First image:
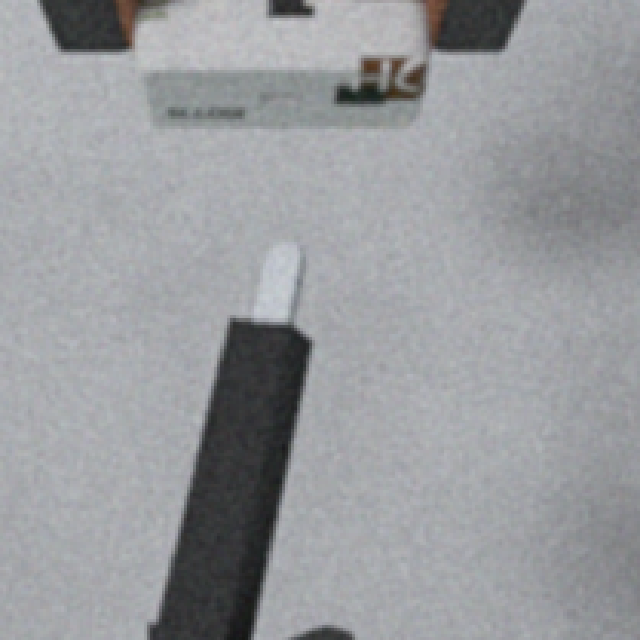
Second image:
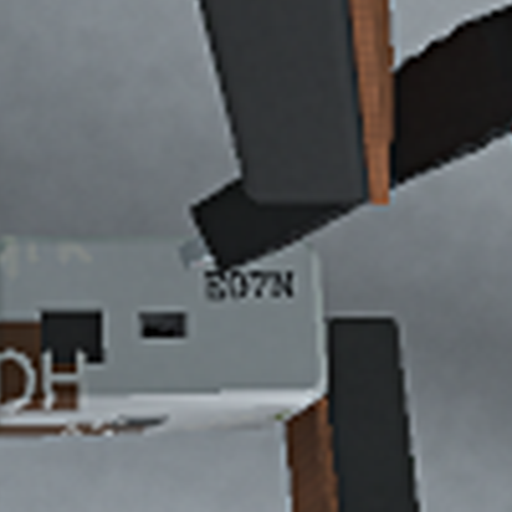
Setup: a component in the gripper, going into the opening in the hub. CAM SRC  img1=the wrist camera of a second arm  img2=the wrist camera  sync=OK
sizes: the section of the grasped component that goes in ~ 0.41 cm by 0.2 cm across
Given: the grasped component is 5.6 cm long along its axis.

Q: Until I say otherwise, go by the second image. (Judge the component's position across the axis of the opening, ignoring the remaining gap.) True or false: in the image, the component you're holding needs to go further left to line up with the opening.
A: False
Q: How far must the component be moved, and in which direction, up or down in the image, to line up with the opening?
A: 2.8 mm down
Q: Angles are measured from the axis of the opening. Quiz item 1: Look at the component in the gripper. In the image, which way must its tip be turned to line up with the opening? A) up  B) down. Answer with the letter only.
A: A
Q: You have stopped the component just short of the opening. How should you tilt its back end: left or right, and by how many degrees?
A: Left, 12°
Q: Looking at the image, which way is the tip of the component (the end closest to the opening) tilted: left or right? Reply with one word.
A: left
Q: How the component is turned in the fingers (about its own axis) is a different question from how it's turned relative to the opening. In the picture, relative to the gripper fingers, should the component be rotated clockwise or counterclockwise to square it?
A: It should be rotated clockwise.
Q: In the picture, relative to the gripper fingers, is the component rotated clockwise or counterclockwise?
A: It's rotated counterclockwise.
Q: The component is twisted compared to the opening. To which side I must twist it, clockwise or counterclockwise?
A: Clockwise
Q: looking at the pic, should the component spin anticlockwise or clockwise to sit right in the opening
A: clockwise
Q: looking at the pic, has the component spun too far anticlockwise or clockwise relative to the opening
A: anticlockwise
